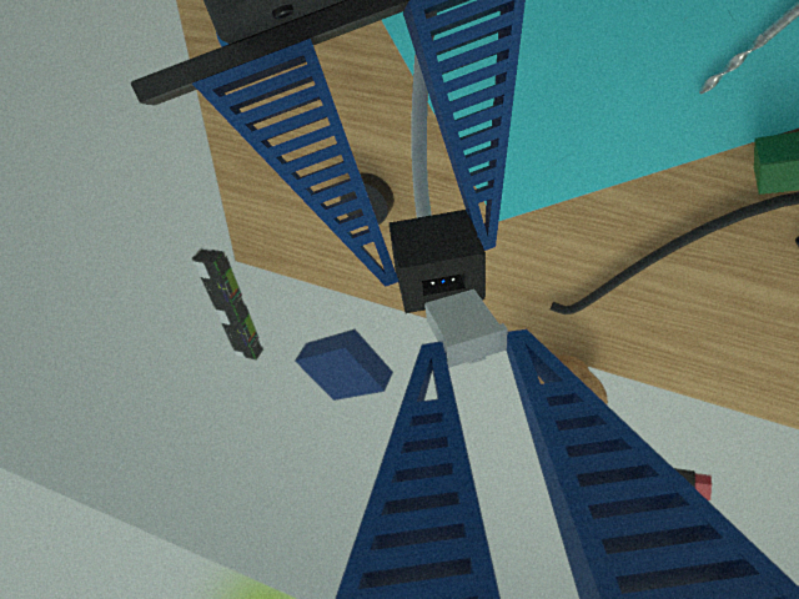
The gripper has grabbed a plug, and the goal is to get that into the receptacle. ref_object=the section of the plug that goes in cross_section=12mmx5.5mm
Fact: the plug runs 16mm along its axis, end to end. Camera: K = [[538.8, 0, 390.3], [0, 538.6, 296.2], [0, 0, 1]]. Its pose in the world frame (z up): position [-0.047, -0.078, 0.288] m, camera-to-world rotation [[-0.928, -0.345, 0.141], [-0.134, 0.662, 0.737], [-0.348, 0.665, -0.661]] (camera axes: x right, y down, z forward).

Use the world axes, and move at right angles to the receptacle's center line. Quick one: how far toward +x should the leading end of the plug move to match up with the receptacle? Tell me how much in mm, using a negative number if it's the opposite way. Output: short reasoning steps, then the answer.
Move to the right ≈ 0.1 mm, along [-0.79, -0.40, -0.46]
Move away from the viewer ≈ 18.3 mm, along [-0.40, 0.91, -0.10]
x: 0.1 × -0.79 + 18.3 × -0.4 = -7.4 mm
Answer: -7.4
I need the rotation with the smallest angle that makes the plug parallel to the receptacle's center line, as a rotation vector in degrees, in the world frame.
[-8, 7, -3]
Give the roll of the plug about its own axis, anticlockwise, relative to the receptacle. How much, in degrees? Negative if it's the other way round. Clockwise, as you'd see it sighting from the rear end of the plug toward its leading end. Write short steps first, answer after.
Across its leading end, its midline runs from (425,311) to (474,297)
Matched to the receptacle, that would run from (425,311) to (474,297)
So it's rolled about 0°
Answer: 0
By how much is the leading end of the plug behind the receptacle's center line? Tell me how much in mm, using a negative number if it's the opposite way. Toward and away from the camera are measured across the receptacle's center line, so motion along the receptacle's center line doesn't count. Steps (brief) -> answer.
Leading end at (449,304), receptacle at (444,284)
Gap along the axis ≈ 26.0 mm
Pushed straight in, it lands at (428,237)
Its miss has a component of 49.3 px toward the viewer
Scale that way ≈ 2.7 px/mm
Offset = 49.3 / 2.7 = 18.3 mm
Answer: -18.3
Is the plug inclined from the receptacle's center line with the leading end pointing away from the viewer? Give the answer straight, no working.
Yes
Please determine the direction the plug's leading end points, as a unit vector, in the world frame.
[0.56, 0.25, -0.79]
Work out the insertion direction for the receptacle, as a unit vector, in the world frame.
[0.46, 0.10, -0.88]
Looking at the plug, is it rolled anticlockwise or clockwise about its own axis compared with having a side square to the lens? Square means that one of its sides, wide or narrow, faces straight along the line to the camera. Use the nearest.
Clockwise
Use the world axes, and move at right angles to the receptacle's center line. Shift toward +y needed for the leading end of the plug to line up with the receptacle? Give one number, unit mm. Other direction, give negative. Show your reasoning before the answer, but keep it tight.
Move to the right ≈ 0.1 mm, along [-0.79, -0.40, -0.46]
Move away from the viewer ≈ 18.3 mm, along [-0.40, 0.91, -0.10]
y: 0.1 × -0.4 + 18.3 × 0.91 = 16.6 mm
Answer: 16.6
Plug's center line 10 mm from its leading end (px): (466,330)
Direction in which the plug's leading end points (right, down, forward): [-0.27, -0.56, 0.78]
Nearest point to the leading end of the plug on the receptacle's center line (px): (465,352)
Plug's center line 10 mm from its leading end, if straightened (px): (459,336)
